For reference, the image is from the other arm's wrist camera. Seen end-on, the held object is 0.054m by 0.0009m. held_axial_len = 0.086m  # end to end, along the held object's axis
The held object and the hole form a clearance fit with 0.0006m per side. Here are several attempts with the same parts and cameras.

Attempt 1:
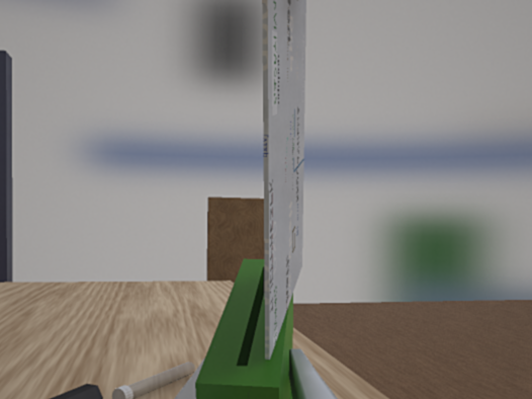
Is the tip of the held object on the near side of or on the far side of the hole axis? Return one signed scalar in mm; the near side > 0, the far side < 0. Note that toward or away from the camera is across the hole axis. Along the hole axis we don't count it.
-0.9
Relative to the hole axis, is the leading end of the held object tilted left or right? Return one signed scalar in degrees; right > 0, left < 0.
0.0
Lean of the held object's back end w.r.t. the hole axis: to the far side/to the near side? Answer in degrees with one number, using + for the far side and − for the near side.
0.0

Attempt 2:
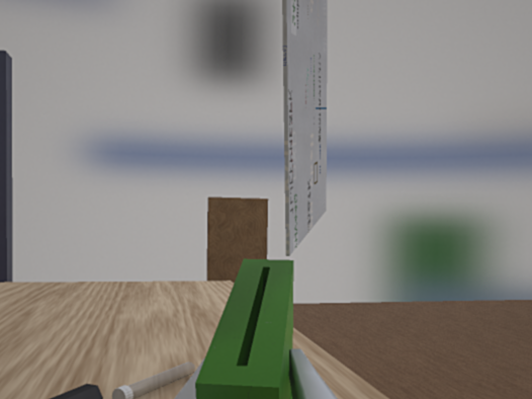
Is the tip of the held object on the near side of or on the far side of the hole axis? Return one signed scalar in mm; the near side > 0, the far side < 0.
-18.7
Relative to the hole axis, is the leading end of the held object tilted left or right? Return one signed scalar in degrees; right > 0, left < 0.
1.0
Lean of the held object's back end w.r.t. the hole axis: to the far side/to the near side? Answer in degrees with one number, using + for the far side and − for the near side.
3.5

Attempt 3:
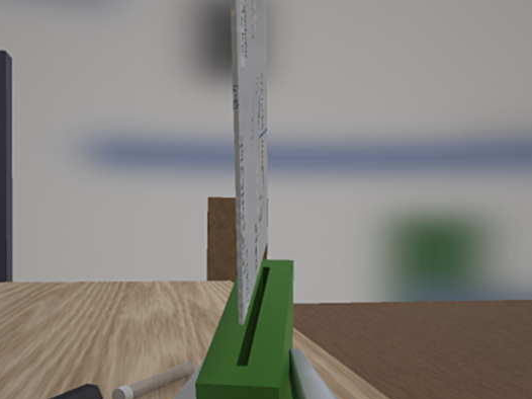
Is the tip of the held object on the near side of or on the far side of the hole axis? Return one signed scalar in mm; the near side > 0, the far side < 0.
0.0
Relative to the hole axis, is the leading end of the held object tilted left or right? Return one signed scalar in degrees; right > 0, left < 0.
0.0
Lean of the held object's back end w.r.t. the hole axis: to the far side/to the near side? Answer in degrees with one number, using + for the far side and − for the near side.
0.0

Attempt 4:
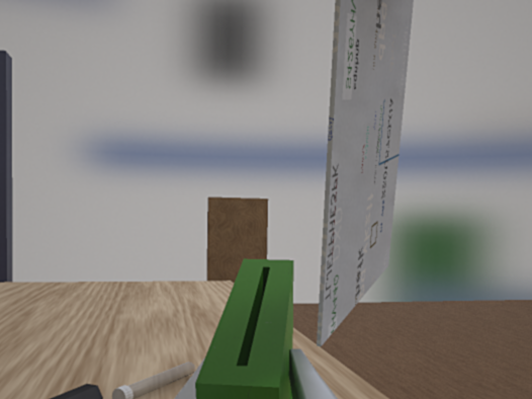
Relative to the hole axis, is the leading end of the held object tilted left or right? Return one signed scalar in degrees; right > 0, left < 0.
-1.5
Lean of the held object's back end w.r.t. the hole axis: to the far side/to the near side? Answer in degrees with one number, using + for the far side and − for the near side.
0.8

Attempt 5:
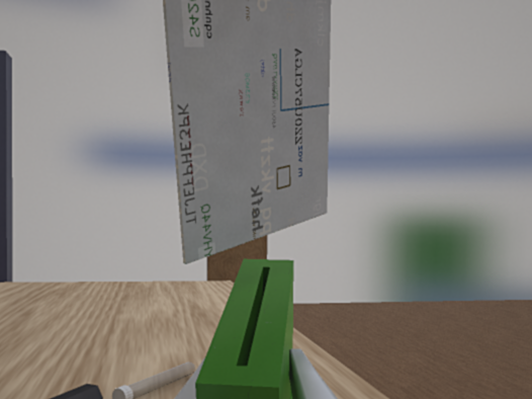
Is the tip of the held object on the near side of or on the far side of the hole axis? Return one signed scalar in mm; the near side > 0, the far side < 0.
-15.2
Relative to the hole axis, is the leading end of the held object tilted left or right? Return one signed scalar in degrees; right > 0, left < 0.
0.8
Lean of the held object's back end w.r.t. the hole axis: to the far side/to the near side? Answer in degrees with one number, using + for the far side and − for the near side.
-1.5

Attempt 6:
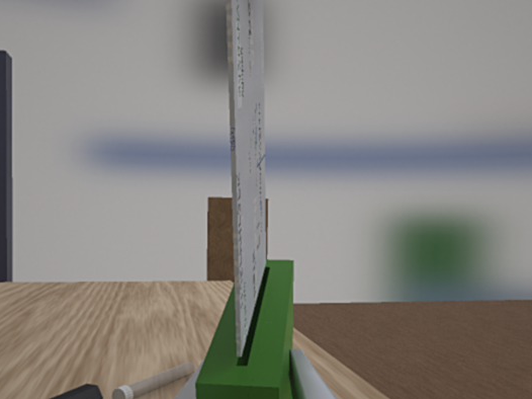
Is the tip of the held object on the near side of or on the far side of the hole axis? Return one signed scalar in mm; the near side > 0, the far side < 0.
-0.1
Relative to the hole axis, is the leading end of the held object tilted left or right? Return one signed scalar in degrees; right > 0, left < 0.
0.2
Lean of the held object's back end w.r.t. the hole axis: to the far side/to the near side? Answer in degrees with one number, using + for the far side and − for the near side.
0.1

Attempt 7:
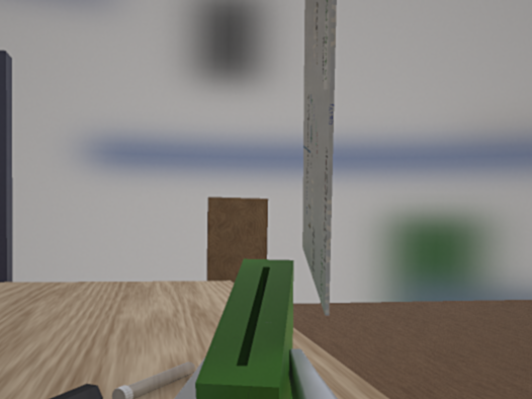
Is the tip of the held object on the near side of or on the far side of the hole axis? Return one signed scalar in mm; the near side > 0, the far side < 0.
-12.7
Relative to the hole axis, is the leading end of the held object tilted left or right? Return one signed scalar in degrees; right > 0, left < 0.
0.2
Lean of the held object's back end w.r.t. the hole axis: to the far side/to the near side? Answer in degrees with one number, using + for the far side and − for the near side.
2.6

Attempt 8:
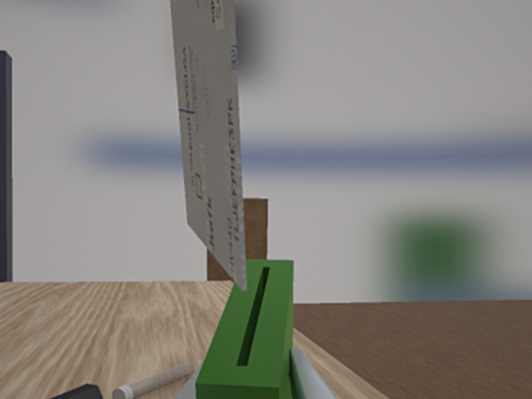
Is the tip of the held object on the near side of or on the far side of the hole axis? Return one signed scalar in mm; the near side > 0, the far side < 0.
-0.8
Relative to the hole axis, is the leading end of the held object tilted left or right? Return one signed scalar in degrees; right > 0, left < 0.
1.3
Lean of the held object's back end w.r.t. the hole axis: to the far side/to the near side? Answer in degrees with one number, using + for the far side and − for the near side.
0.6
